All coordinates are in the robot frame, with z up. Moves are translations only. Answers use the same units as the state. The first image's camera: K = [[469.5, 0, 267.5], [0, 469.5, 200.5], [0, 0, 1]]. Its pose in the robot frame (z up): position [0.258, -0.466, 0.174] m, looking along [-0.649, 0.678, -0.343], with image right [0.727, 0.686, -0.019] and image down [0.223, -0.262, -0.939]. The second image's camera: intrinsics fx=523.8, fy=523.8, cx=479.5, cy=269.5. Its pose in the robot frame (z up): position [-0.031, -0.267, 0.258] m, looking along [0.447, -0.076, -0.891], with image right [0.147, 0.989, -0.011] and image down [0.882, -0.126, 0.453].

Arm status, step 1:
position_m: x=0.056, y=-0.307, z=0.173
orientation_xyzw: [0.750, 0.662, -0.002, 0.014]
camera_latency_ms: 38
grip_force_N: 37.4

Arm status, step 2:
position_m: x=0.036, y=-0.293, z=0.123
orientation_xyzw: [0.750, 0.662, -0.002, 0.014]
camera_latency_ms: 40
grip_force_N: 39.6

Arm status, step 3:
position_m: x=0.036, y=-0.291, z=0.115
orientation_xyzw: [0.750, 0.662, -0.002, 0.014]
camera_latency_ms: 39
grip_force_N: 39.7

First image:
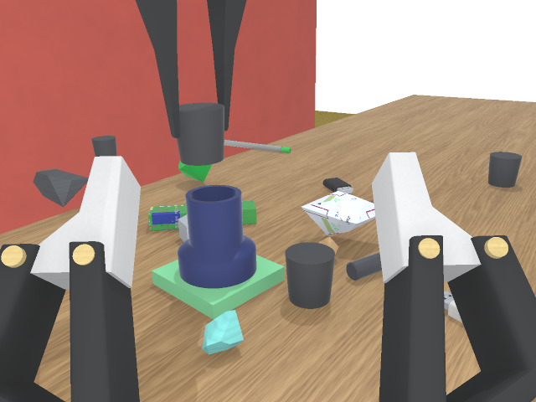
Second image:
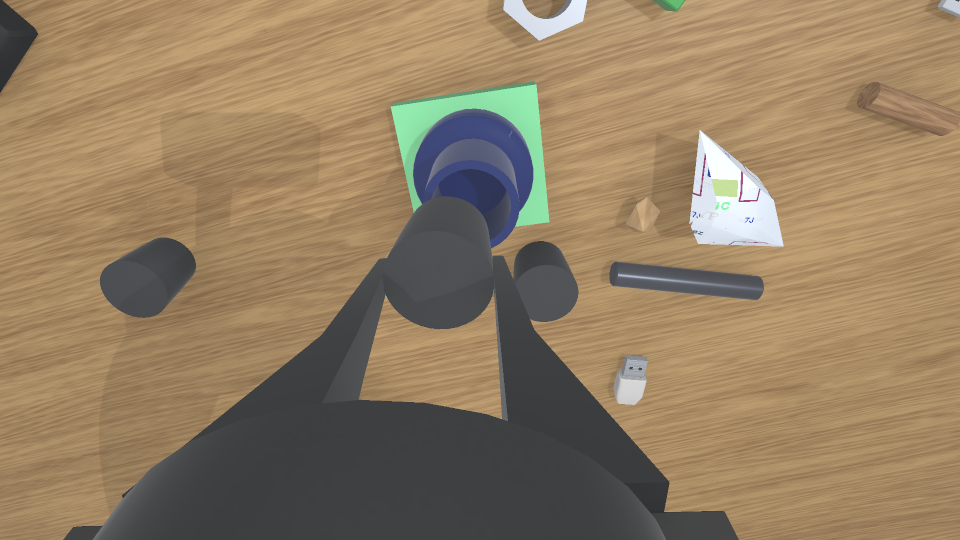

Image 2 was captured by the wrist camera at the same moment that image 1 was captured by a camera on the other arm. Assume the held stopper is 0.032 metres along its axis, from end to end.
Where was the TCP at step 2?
x=0.036, y=-0.293, z=0.123
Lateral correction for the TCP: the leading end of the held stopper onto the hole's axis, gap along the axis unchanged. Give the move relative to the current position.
x=0.001, y=0.007, z=0.000
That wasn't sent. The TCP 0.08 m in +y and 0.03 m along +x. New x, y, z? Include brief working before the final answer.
Now at x=0.036, y=-0.291, z=0.115
Move by x=0.030, y=0.080, z=0.000
x: 0.036 + 0.030 = 0.066
y: -0.291 + 0.080 = -0.211
z: 0.115 + 0.000 = 0.115
=> x=0.066, y=-0.211, z=0.115
